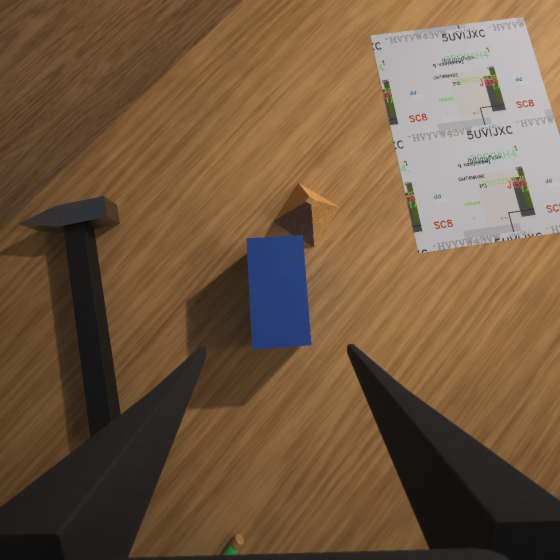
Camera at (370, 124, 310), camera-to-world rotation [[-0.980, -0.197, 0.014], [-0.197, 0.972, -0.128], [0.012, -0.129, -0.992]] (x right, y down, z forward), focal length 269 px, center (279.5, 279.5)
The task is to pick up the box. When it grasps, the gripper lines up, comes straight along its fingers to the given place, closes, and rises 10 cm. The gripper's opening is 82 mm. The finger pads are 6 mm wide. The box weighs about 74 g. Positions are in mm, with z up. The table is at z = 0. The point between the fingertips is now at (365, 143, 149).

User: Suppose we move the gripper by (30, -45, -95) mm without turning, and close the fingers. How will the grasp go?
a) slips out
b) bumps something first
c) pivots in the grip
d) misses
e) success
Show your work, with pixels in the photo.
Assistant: Open fingertips: (212, 284) and (298, 283)
Their height above the table: 54 mm
Way in: clear.
Between the pads: nothing. They close 5 mm short of it.
Answer: d
